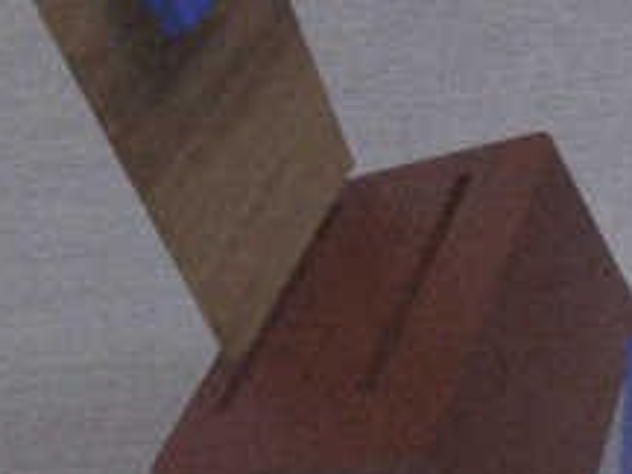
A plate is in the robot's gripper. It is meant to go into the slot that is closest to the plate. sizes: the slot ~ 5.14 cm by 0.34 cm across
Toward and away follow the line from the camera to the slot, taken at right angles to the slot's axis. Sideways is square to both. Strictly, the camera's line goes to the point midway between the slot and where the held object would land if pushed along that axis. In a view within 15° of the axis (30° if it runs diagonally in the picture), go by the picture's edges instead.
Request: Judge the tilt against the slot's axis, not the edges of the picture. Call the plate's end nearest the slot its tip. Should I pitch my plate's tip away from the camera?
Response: No.
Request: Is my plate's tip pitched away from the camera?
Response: Yes.
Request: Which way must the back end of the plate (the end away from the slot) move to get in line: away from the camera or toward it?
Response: Away from the camera
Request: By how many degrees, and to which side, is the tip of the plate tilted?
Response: 8° to the left
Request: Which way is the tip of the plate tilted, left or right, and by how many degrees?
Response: Left, 8 degrees
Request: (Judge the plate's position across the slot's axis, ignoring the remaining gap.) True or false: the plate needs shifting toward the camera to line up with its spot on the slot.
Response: True
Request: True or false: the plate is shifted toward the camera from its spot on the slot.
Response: False
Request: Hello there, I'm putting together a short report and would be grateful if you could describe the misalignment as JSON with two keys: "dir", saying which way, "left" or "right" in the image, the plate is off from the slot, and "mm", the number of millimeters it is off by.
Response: {"dir": "right", "mm": 6.0}
